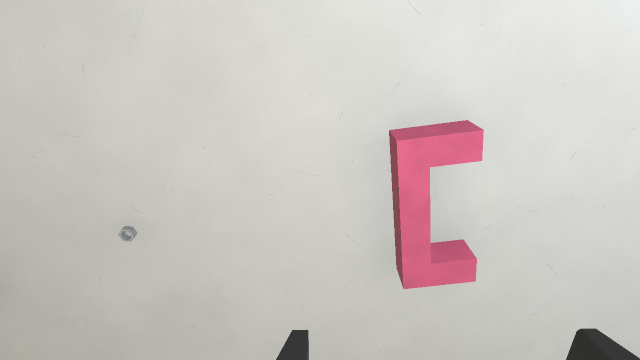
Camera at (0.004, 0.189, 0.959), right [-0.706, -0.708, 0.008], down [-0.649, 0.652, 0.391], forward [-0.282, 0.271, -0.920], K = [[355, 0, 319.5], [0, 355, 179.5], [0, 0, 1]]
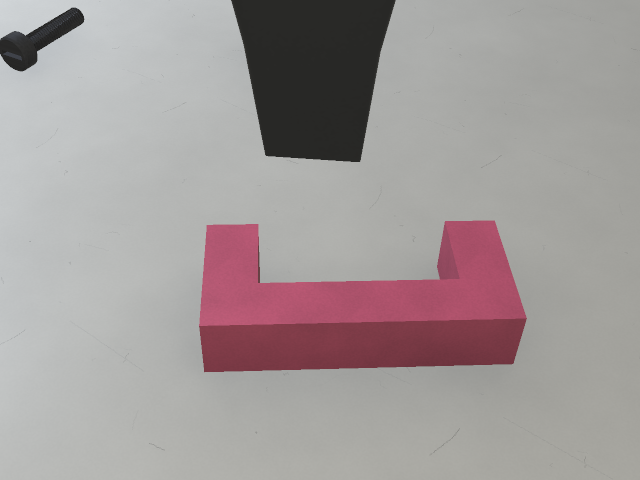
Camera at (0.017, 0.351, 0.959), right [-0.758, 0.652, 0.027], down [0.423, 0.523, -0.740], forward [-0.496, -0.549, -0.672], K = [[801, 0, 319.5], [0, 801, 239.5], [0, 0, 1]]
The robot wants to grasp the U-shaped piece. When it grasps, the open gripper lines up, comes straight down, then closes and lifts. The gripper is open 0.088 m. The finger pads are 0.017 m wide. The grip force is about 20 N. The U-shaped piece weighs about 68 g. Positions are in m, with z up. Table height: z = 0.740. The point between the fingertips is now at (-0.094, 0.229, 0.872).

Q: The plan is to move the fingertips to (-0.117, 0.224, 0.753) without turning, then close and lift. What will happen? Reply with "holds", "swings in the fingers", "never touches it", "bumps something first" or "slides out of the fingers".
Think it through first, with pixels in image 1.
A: Open fingertips: (343, 211) and (476, 211)
Their height above the table: 0.013 m
Way in: clear.
The fingers overlap it by 0.010 m from their tips.
Width at the pads: 0.020 m
Once gripped, the pads press on it head-on.
Weight: about 68 g
Center of mass: (424, 209), 0.009 m horizontally from the middle of where it's gripped
The pads can hold that.
Answer: holds
